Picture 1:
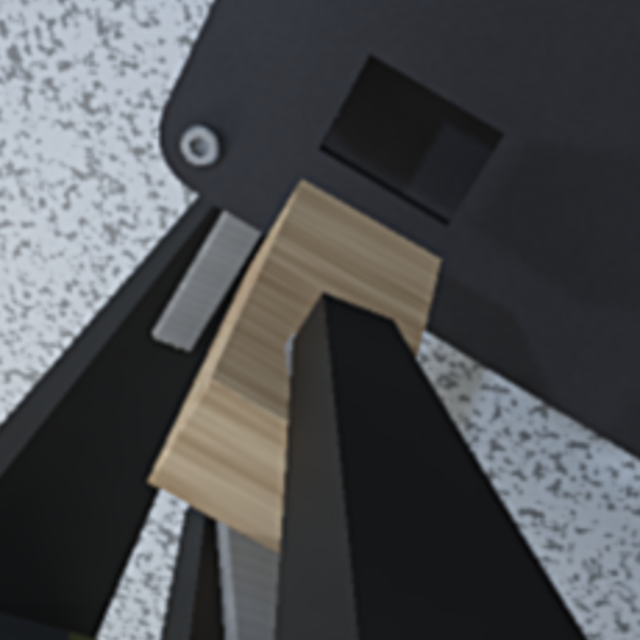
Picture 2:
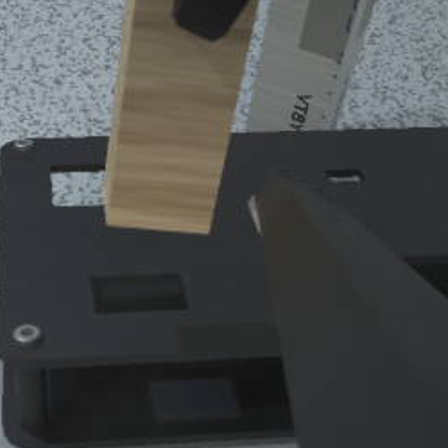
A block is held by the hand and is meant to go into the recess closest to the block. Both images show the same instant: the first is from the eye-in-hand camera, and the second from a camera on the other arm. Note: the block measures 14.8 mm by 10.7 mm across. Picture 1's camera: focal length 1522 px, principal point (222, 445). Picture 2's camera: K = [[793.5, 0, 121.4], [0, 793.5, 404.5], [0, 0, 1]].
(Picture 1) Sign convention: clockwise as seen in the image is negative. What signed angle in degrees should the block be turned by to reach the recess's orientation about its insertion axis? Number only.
2

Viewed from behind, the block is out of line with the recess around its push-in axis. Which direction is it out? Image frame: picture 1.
Clockwise

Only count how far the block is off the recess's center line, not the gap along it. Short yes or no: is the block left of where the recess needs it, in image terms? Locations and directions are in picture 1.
Yes

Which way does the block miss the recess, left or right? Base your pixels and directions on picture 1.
left

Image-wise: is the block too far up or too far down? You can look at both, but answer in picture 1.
Too far down

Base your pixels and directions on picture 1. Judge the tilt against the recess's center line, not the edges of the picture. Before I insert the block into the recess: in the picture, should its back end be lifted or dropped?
Lifted

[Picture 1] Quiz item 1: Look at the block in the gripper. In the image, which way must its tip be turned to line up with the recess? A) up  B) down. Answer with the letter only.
B

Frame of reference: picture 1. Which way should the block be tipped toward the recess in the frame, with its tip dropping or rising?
dropping

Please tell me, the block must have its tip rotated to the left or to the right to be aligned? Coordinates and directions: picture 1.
To the right.
